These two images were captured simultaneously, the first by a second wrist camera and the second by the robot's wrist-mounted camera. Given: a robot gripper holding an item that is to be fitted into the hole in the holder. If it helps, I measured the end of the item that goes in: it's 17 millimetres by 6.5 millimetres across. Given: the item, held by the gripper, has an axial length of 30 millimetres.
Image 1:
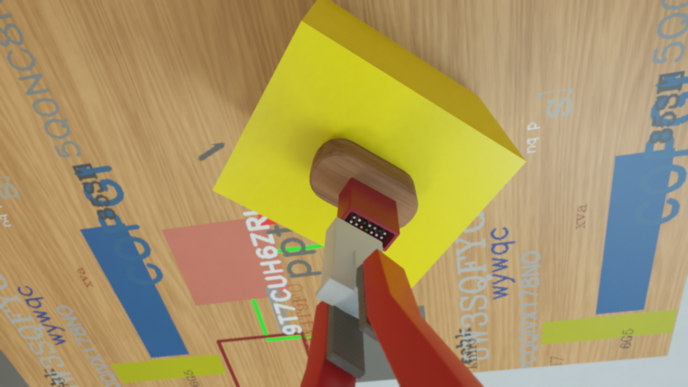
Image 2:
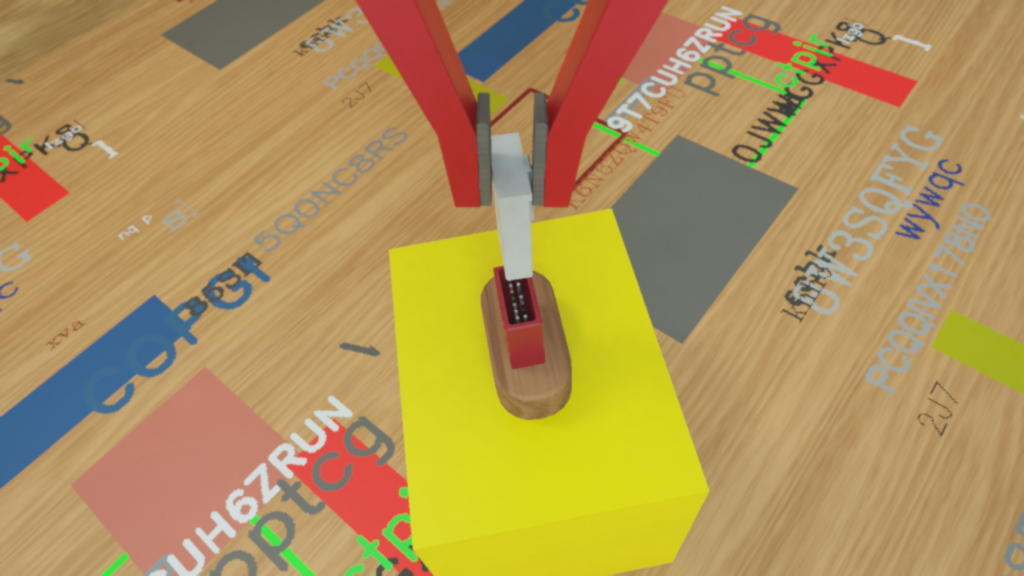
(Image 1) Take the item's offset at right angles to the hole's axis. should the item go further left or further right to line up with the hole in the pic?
further right
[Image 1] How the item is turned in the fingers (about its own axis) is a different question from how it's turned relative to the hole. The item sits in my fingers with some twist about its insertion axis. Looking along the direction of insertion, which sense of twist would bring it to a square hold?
Clockwise
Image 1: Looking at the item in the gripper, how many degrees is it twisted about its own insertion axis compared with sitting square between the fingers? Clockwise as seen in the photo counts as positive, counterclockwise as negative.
-8°
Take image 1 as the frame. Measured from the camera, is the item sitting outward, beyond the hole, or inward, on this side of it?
Inward
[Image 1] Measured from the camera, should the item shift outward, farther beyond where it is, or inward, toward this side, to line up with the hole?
Outward
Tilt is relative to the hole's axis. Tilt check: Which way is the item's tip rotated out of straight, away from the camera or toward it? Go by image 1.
The tip is rotated 2° away from the camera.
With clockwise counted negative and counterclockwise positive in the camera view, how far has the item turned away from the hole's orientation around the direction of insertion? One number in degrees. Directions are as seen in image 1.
-2°
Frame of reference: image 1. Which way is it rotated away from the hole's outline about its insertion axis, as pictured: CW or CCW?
CW
